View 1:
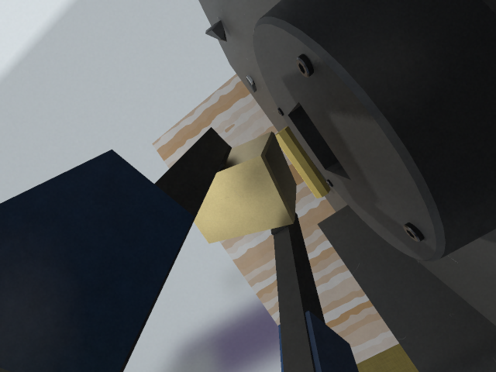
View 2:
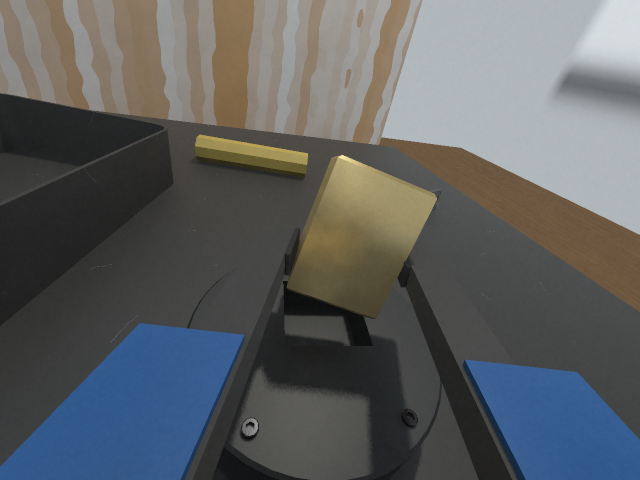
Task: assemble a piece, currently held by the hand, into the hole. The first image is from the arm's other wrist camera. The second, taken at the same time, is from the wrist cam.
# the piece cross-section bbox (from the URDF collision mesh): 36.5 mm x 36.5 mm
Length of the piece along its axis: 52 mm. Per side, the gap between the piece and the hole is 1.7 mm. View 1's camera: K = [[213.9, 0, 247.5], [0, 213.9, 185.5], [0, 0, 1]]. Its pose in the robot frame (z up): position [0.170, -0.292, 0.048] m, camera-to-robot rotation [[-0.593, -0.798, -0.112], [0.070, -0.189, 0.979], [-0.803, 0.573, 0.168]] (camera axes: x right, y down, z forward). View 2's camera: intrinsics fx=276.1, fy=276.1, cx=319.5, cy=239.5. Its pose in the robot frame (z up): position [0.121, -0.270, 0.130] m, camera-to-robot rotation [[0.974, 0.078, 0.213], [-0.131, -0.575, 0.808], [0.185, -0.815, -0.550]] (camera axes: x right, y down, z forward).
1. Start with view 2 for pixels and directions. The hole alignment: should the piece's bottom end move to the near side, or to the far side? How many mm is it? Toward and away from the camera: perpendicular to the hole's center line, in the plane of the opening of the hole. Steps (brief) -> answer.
View 2: leading end at (328, 285), hole at (324, 310)
View 1: leading end at (283, 173), hole at (314, 142)
Let g be the gap along the axis, d the offset away from view 2's camera, and s the offset to the right in view 2
s ≈ -1.2 mm
In view 2 it looks 10.8 mm out along the axis: 0.68 g + 0.73 d = 10.8
In view 1 it looks 20.4 mm out along the axis: 0.98 g + 0.16 d - 0.09 s = 20.4
Solving: g = 21.6 mm, d = -5.3 mm
Final answer: Far side, 5.3 mm
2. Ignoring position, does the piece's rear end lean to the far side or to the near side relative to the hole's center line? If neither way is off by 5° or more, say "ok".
Far side
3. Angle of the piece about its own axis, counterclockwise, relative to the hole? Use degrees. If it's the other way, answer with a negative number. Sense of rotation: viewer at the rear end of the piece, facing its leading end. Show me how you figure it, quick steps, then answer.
Across its leading end, its midline runs from (292, 272) to (363, 297)
Matched to the hole, that would run from (292, 275) to (361, 294)
So it's rolled about 12° clockwise
Final answer: -12
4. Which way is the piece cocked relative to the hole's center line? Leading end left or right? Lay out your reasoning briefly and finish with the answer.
Leading end at (328, 285)
50 mm back along its center line: (376, 176)
If it were straight, that would be at (358, 178)
The difference has a component of 17.8 px right
At about 2.74 px/mm, that's 17.8 / 2.74 = 6.5 mm
Its rear end leans asin(6.5 / 50) = 7° that way, so its leading end points left
Final answer: Left
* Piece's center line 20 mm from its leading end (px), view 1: (249, 184)
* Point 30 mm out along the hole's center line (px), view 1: (266, 176)
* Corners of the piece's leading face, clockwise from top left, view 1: (274, 133), (296, 184), (294, 219), (264, 155)
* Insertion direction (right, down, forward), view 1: [0.80, -0.57, -0.17]
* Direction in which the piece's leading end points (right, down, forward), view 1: [0.87, -0.30, -0.39]
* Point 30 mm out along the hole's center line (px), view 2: (337, 264)
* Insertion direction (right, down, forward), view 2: [-0.19, 0.81, 0.55]
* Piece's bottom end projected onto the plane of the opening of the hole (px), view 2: (319, 317)
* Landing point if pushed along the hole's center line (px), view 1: (320, 147)
